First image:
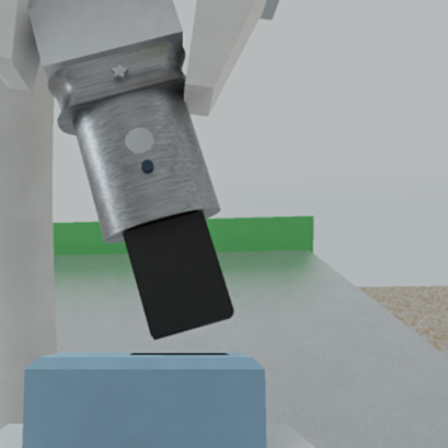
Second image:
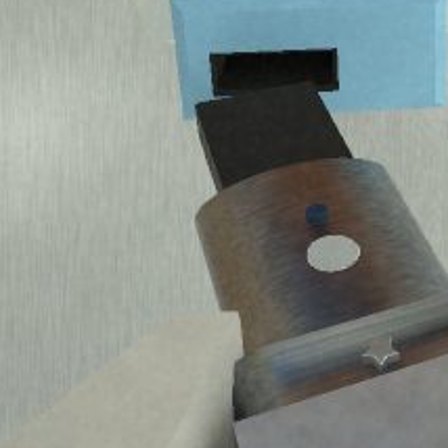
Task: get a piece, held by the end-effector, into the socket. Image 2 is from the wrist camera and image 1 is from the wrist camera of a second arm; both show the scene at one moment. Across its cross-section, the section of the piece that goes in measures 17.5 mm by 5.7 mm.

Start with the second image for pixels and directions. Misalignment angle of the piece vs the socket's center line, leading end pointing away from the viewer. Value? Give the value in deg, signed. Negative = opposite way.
-3
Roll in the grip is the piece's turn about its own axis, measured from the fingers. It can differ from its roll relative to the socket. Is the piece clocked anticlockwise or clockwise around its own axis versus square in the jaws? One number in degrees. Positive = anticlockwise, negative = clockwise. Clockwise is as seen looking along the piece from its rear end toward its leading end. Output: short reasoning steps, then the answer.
Across its leading end, its midline runs from [198, 118] to [309, 95]
Square in the fingers, that would run from [199, 119] to [309, 94]
So it's rolled about 2° clockwise
Final answer: -2
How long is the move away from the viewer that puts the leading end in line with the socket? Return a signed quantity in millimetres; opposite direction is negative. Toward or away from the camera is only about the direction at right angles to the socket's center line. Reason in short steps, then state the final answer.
The second image: leading end at [255, 106], socket at [275, 72]
The first image: leading end at [193, 327], socket at [179, 354]
Let g be the gap along the axis, d the offset away from the second image's camera, and s the offset to the right in the second image
s ≈ -2.4 mm
In the second image it looks 5.4 mm out along the axis: 0.44 g + 0.9 d + 0.02 s = 5.4
In the first image it looks 5.3 mm out along the axis: 1.0 g + 0.05 d + 0.01 s = 5.3
Solving: g = 5.1 mm, d = 3.5 mm
Final answer: -3.5
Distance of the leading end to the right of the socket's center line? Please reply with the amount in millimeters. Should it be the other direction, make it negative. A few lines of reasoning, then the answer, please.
Leading end at [255, 106], socket at [275, 72]
Gap along the axis ≈ 5.2 mm
Pushed straight in, it lands at [257, 91]
Its miss has a component of 15.6 px to the left
Scale that way ≈ 6.6 px/mm
Offset = 15.6 / 6.6 = 2.4 mm
Final answer: -2.4
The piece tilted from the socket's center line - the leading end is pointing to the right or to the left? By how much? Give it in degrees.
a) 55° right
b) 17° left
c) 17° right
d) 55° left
b
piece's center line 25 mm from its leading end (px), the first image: [160, 216]
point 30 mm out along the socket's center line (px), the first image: [179, 206]
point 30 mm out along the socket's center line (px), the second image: [264, 176]
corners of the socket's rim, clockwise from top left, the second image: [214, 57], [332, 52], [334, 86], [217, 92]
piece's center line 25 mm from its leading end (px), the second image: [299, 207]
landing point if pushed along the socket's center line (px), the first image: [193, 353]
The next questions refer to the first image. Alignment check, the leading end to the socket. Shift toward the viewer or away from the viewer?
toward
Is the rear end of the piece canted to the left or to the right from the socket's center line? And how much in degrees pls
left, 16°
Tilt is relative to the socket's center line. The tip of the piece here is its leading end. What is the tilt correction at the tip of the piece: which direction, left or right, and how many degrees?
Left, 16°
